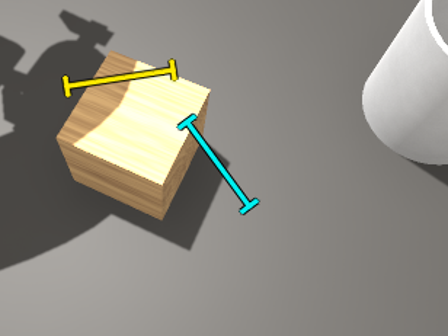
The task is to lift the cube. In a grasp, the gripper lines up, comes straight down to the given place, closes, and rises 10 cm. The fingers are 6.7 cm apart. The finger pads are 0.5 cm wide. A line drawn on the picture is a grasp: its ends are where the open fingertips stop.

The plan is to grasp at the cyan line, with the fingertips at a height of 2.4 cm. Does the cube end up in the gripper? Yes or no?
No
